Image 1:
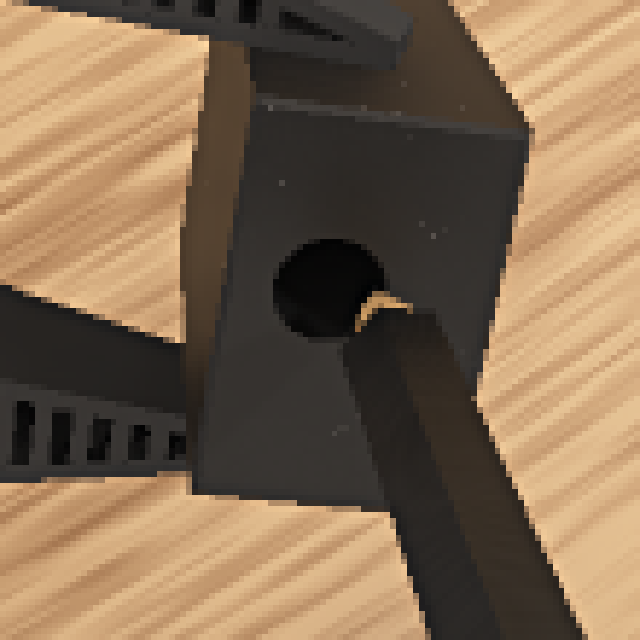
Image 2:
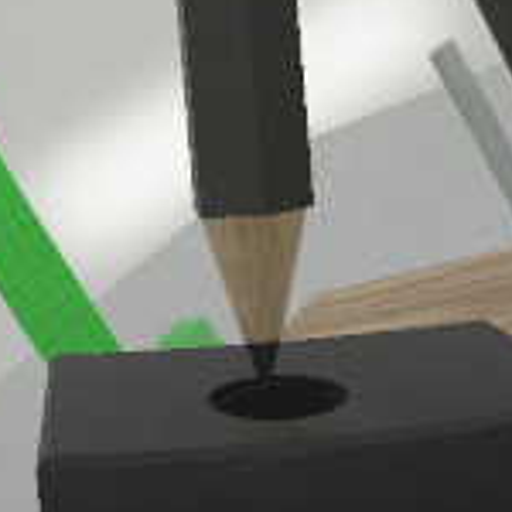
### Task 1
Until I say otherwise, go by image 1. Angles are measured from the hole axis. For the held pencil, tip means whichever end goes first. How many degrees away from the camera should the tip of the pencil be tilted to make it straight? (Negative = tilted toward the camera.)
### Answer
-2°
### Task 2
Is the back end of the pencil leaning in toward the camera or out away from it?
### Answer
toward
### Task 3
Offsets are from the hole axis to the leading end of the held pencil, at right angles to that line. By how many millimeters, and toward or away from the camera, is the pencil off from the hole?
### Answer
1 mm away from the camera.
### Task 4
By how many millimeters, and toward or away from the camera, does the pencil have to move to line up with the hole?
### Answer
1 mm toward the camera.
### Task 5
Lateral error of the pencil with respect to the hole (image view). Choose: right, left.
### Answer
Right
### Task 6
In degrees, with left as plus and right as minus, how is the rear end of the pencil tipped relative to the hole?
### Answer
-2°
